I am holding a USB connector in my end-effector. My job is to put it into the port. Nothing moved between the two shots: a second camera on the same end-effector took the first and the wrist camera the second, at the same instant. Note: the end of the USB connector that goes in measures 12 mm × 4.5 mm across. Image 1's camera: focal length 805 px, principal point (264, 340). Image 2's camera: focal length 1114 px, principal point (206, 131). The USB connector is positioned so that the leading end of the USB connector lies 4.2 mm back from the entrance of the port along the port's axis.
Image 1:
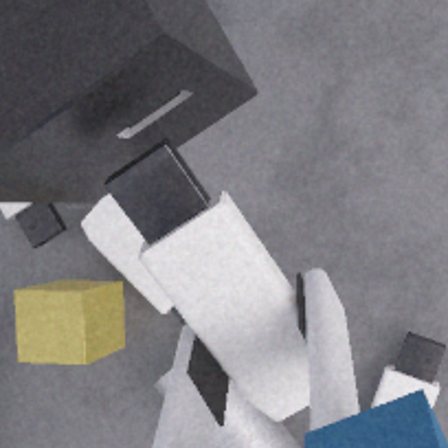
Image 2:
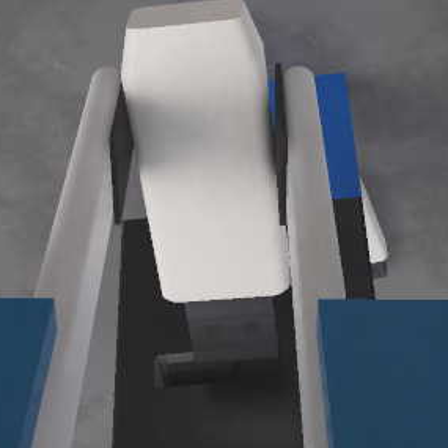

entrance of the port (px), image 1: (154, 114)
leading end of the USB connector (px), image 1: (135, 160)
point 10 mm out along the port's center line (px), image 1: (187, 171)
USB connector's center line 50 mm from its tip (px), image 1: (303, 391)
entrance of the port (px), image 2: (198, 367)
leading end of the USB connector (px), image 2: (238, 351)
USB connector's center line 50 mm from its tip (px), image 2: (186, 20)
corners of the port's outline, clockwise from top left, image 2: (154, 355), (241, 347), (243, 380), (154, 388)
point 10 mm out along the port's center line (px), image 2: (187, 331)
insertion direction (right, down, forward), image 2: [0.14, 0.65, 0.74]
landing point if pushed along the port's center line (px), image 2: (241, 366)
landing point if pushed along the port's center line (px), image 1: (121, 136)
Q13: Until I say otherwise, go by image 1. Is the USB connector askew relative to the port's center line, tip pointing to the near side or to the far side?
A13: near side
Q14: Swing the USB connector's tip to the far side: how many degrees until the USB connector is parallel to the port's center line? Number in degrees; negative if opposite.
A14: 20
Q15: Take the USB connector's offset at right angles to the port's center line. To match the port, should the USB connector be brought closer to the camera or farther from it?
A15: Closer
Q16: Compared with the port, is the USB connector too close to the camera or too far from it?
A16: Too far
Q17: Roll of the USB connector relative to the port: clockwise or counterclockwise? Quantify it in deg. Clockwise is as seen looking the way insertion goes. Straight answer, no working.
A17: clockwise, 2°
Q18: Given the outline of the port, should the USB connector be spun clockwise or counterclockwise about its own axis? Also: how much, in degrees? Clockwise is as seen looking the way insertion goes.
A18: counterclockwise, 2°
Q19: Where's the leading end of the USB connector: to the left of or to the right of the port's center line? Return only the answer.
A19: left
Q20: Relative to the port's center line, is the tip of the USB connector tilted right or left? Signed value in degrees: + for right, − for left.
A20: -5
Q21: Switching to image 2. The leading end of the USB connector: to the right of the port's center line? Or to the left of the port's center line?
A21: right
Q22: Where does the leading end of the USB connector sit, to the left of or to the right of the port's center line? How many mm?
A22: right, 6.1 mm
